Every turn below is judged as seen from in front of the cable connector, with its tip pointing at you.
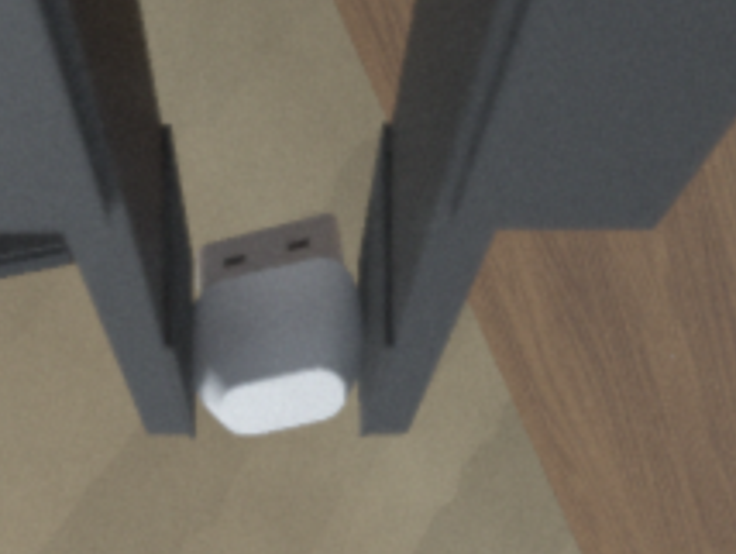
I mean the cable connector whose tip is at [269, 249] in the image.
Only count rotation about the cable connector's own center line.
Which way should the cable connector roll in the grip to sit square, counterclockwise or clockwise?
Counterclockwise
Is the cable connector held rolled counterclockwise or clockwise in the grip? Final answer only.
Clockwise
